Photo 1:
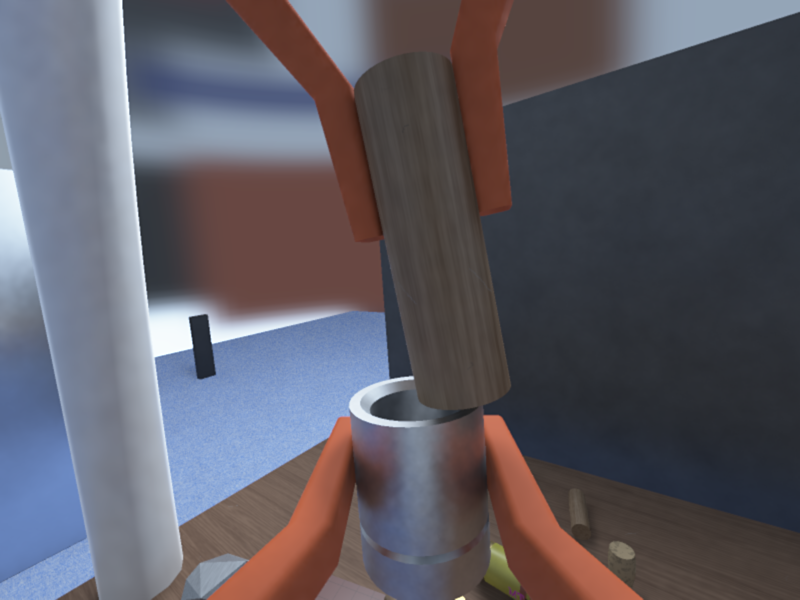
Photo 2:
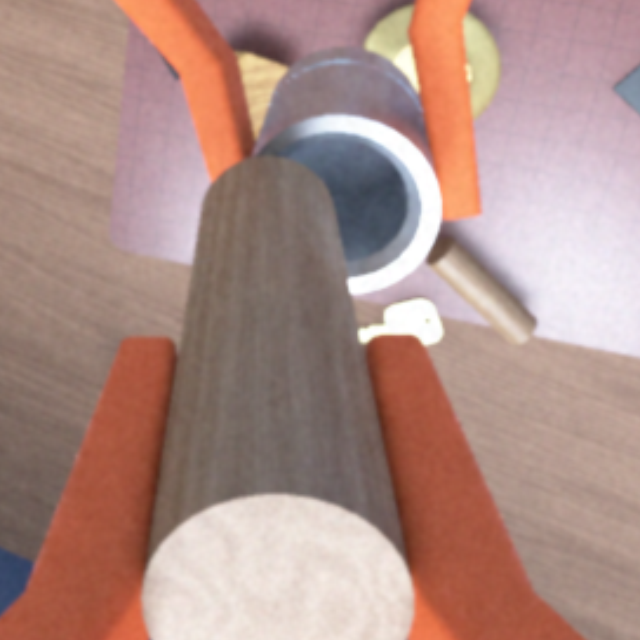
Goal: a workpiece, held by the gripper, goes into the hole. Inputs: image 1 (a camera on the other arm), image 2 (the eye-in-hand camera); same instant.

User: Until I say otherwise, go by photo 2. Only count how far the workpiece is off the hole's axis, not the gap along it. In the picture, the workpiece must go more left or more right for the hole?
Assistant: More right

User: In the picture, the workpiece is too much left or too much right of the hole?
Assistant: Too much left

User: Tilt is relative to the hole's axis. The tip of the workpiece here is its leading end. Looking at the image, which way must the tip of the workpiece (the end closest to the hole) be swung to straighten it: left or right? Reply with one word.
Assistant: right

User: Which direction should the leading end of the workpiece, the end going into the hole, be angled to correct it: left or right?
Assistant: right

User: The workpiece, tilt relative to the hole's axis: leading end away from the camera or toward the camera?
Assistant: away

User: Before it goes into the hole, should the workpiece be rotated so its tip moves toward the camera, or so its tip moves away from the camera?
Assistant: It should be rotated so its tip moves toward the camera.

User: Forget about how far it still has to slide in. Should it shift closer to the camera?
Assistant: Yes

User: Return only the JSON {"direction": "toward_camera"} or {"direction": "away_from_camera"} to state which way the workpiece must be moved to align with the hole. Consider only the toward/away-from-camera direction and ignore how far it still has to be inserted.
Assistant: {"direction": "toward_camera"}
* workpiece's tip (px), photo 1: (463,389)
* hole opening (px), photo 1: (415,396)
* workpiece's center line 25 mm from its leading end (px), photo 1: (438,262)
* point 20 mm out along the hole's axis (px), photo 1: (408,296)
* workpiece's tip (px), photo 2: (267,218)
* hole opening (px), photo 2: (338,207)
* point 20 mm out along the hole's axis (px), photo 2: (332,292)
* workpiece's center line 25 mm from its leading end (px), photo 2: (270,325)
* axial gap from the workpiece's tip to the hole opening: 1.3 mm
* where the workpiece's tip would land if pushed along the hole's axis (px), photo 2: (268,213)
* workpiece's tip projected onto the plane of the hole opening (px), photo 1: (463,395)

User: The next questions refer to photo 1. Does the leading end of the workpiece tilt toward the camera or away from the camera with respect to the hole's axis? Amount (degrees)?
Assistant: away, 1°

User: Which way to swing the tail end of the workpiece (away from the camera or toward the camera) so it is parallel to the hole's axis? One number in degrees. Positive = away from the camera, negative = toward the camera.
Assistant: 1

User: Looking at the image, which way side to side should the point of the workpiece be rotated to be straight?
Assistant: Left

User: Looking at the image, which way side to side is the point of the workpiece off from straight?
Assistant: Right
